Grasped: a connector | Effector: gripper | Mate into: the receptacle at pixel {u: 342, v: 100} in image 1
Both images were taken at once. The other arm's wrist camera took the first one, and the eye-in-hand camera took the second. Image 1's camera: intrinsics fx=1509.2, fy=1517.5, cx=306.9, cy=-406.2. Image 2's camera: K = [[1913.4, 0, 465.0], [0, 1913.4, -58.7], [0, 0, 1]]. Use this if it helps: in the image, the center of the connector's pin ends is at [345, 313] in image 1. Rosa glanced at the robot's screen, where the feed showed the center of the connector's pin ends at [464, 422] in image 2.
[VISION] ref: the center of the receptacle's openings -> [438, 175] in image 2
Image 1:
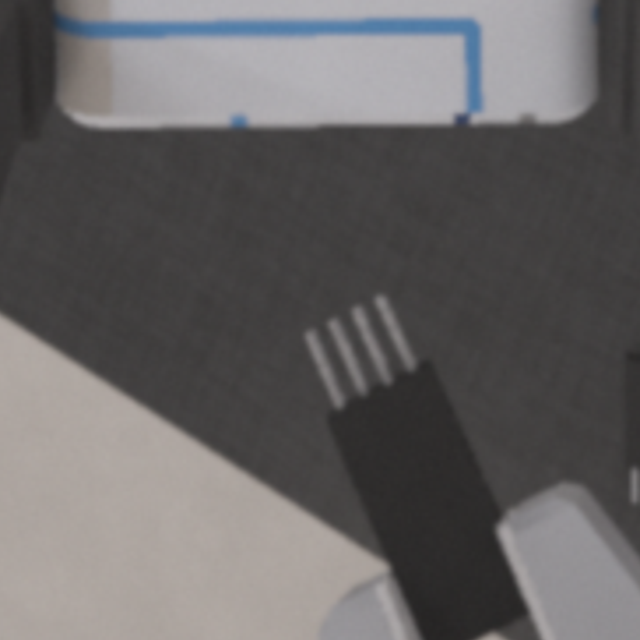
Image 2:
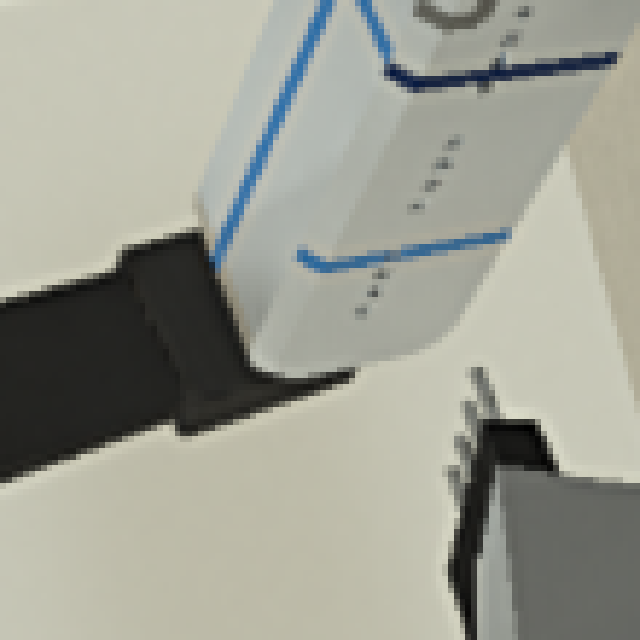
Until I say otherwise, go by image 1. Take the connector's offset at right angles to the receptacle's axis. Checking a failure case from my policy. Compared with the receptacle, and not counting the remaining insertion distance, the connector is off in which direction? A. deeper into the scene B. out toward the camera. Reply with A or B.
B
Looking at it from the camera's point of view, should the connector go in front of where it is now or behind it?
behind
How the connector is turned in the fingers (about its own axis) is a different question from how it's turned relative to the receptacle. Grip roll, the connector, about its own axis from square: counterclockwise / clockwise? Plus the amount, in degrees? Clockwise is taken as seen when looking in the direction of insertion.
4° clockwise
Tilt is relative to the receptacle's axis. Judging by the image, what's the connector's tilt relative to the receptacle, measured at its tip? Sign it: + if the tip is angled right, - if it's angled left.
-25°
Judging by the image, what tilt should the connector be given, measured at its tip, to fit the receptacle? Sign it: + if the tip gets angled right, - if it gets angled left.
25°
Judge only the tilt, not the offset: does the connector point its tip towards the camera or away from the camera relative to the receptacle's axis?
Away
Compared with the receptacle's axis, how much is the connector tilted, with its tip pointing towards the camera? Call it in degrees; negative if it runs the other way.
-19
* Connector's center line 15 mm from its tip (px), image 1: [414, 469]
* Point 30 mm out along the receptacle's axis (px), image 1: [346, 389]
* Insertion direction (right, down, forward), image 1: [-0.01, -1.00, -0.06]
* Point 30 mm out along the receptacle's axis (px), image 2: [619, 560]
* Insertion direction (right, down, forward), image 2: [-0.39, -0.74, 0.55]
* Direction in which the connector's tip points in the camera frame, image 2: [-0.22, -0.37, 0.90]
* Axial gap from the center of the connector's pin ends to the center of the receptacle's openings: 18.7 mm
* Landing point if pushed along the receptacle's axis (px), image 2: [360, 188]
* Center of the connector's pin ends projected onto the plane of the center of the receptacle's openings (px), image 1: [342, 125]
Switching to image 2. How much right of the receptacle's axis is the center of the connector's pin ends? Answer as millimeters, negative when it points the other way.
-5.3
